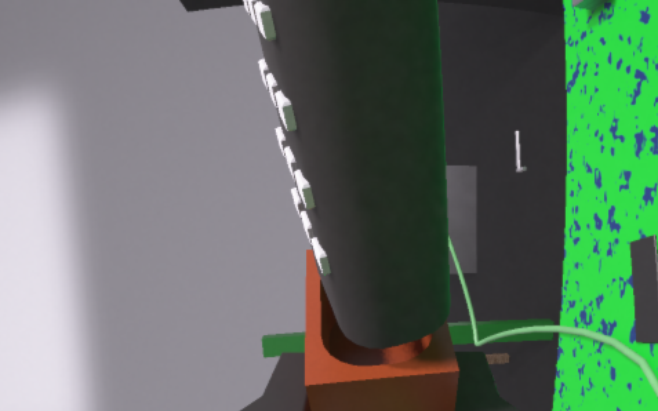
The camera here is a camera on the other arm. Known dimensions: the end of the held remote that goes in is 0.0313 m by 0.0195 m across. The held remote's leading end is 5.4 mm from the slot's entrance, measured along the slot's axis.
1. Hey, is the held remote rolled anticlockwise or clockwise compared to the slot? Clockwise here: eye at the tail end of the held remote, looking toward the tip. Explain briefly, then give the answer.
Across its tip, its midline runs from (333, 300) to (425, 272)
Matched to the slot, that would run from (332, 293) to (428, 279)
So it's rolled about 13° anticlockwise
Answer: anticlockwise
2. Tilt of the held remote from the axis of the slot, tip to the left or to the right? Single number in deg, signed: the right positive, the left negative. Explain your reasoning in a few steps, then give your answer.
Tip at (380, 285)
30 mm back along its center line: (357, 140)
If it were straight, that would be at (373, 135)
The difference has a component of 15.4 px to the left
At about 6.86 px/mm, that's 15.4 / 6.86 = 2.2 mm
Its tail end leans asin(2.2 / 30) = 4° that way, so its tip points to the right
Answer: 4
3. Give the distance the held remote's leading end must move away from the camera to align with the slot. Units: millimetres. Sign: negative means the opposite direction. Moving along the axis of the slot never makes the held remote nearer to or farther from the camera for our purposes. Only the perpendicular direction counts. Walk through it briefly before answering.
Tip at (380, 285), slot at (373, 302)
Gap along the axis ≈ 5.4 mm
Pushed straight in, it lands at (381, 307)
Its miss has a component of 5.6 px nearer to the camera
Scale that way ≈ 3.55 px/mm
Offset = 5.6 / 3.55 = 1.6 mm
Answer: 1.6
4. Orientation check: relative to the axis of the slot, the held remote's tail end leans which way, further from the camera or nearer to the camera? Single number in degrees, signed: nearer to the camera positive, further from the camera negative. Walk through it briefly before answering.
Tip at (380, 285)
30 mm back along its center line: (357, 140)
If it were straight, that would be at (373, 135)
The difference has a component of 3.3 px nearer to the camera
At about 2.78 px/mm, that's 3.3 / 2.78 = 1.2 mm
Its tail end leans asin(1.2 / 30) = 2° that way, so its tip points further from the camera
Answer: 2
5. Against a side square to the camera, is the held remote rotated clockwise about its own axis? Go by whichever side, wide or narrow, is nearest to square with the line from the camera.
no
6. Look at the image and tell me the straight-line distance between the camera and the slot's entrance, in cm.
10.5 cm
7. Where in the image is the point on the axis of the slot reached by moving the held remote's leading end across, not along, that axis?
(372, 280)
